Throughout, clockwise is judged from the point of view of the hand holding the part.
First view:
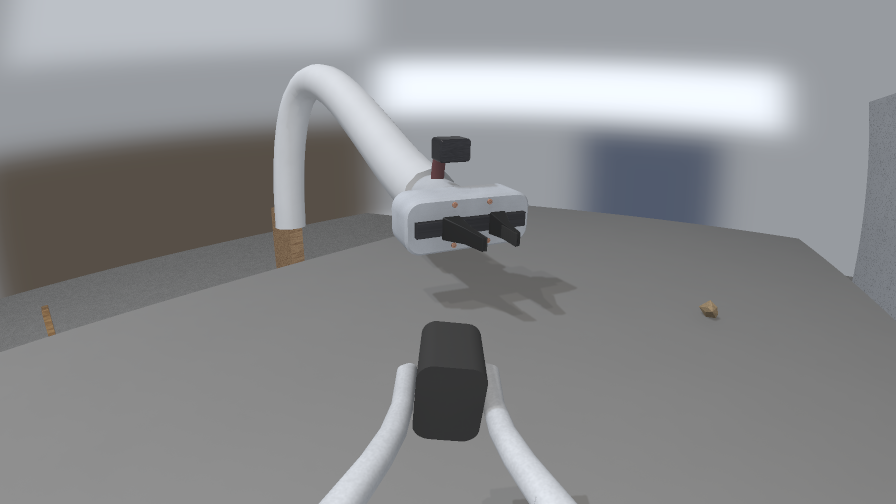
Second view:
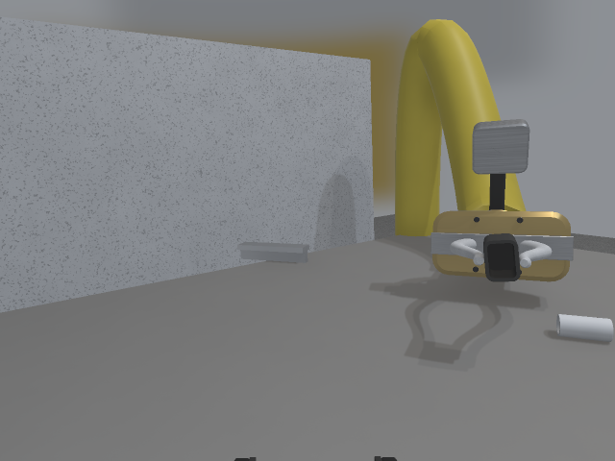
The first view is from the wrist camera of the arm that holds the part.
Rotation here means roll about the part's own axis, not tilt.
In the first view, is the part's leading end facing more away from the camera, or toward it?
Away
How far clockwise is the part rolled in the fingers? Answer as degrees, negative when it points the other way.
6
